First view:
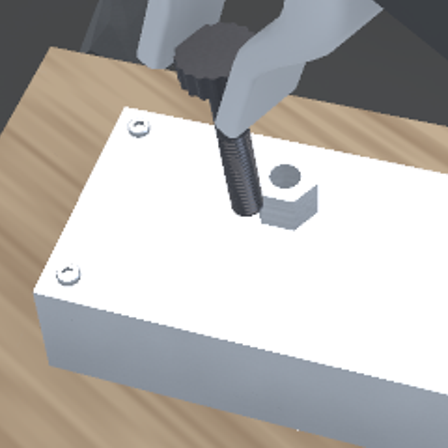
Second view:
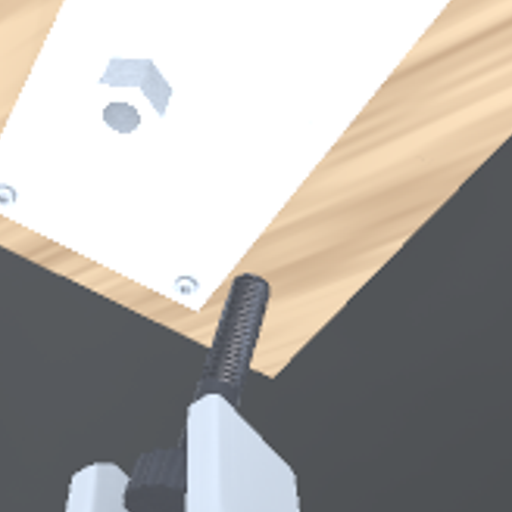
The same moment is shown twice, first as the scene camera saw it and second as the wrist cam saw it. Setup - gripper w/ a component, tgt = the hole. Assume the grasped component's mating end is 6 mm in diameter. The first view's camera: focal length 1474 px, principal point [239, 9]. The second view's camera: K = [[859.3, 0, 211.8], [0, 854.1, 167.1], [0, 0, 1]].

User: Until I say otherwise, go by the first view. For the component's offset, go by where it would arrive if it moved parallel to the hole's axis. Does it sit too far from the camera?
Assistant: No.
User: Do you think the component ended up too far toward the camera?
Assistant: Yes
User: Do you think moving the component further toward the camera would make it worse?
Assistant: Yes
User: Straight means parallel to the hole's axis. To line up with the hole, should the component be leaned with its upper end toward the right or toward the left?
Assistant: Its upper end should be leaned toward the right.
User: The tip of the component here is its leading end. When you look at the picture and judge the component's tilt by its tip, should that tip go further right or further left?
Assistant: The tip should go further left.
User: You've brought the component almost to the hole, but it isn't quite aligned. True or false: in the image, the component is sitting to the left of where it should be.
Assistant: True
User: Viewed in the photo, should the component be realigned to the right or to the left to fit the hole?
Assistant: Right
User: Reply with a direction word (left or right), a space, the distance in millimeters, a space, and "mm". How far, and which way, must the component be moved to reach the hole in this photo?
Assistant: right 7 mm
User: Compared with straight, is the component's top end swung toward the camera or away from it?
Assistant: The top end is swung away from the camera.
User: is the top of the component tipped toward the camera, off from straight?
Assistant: no
